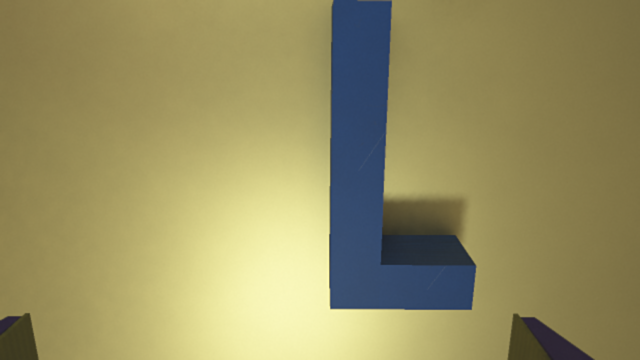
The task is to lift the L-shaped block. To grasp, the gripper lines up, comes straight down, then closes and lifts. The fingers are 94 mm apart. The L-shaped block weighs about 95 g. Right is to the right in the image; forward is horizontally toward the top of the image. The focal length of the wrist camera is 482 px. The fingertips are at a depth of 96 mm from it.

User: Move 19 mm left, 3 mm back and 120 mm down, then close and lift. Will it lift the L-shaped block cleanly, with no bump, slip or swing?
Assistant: No.
